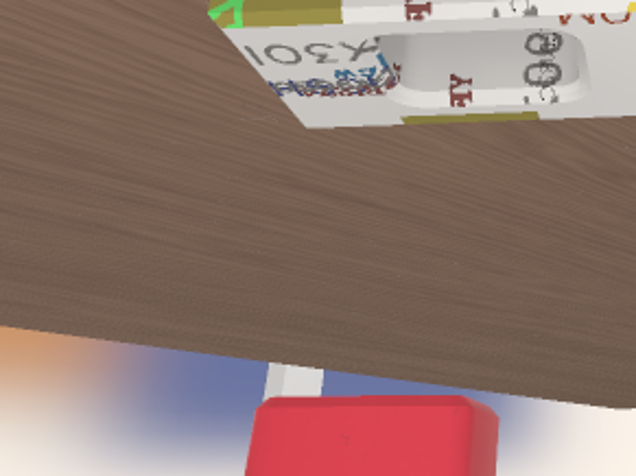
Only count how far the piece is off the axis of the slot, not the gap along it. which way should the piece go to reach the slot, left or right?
right

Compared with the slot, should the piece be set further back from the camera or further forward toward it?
Further forward

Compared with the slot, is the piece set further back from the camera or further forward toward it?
Further back

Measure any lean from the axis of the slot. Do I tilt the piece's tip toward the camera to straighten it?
No.

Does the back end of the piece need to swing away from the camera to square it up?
No
